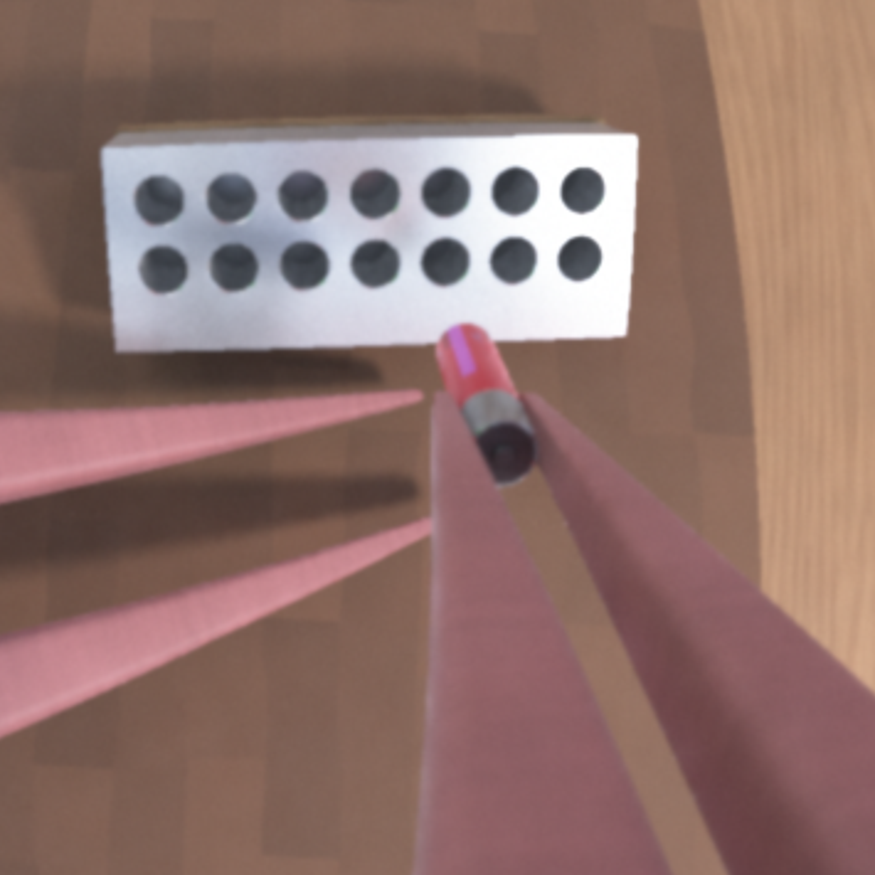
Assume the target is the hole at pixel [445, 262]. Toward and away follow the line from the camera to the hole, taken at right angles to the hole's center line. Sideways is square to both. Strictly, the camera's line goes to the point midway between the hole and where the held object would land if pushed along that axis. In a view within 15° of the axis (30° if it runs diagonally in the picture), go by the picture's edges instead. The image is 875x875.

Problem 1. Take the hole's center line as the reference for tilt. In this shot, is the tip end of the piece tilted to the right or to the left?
It's tilted to the right.

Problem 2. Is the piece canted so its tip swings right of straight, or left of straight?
Right

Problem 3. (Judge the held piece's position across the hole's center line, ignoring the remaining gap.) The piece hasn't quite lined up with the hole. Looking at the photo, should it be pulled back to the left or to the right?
It should be pulled back to the right.

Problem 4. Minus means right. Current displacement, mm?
5 mm

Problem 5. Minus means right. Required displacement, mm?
-5 mm

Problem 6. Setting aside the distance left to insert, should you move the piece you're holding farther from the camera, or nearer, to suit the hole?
Nearer
